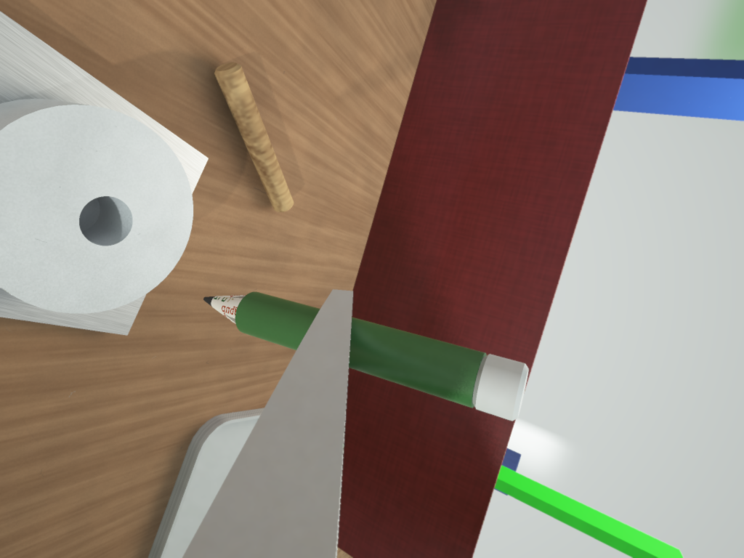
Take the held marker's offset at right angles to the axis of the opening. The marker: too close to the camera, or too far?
Too far
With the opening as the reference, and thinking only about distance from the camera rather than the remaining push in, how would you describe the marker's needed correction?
Closer to the camera
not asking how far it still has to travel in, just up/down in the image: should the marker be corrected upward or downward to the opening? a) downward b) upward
b
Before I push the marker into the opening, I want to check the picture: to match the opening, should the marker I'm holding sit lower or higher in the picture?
higher
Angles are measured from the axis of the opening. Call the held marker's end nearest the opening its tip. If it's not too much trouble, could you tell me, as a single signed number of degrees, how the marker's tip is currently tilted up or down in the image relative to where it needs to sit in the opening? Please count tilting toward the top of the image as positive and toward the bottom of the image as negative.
-5°
